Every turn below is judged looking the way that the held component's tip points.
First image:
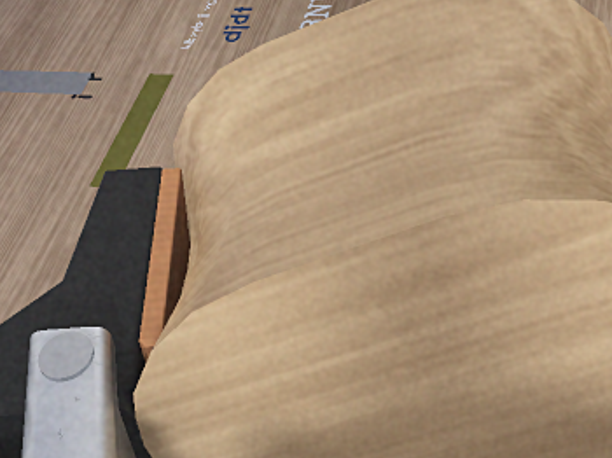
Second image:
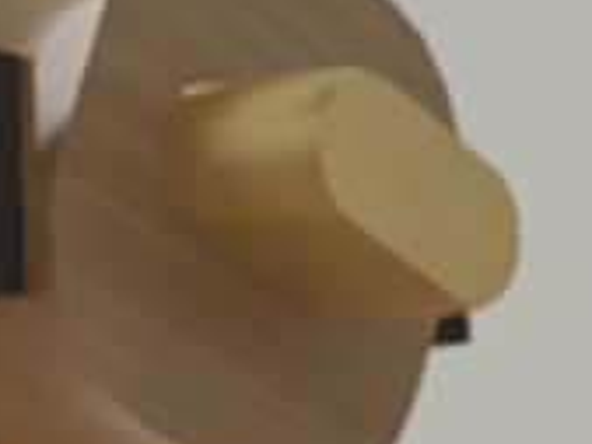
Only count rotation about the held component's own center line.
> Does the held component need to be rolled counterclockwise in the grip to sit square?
no
